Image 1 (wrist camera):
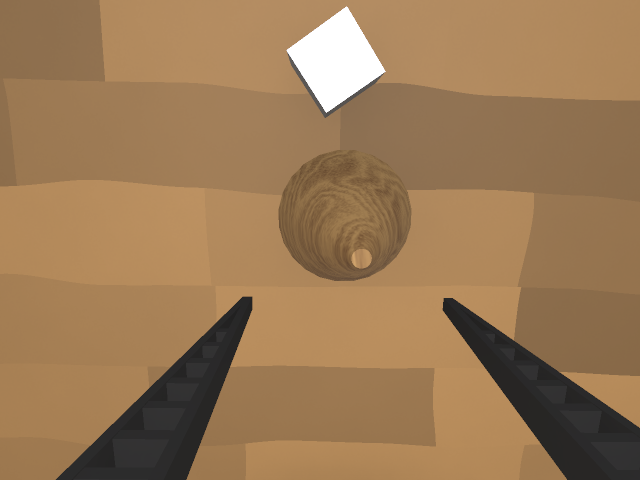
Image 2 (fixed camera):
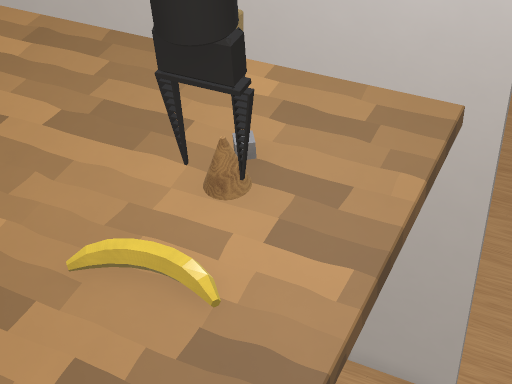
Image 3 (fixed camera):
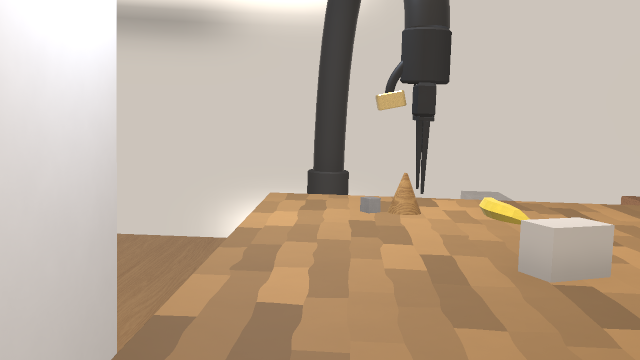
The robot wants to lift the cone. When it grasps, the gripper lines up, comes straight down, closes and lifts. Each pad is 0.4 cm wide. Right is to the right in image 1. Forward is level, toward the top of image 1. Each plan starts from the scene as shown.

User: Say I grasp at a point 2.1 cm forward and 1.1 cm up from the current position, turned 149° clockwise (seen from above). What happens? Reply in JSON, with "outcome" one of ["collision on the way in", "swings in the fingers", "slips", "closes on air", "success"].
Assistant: {"outcome": "success"}

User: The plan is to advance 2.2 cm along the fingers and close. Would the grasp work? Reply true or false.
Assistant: false

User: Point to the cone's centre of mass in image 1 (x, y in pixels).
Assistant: (348, 225)

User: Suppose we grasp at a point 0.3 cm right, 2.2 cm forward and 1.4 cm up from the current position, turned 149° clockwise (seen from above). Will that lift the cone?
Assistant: Yes

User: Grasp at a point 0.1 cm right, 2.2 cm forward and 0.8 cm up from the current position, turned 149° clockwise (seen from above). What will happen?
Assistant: It's held firmly, and lifts cleanly.

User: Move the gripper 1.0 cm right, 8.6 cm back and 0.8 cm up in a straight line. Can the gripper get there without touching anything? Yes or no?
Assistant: Yes

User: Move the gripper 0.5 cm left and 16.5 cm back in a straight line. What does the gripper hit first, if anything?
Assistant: Nothing
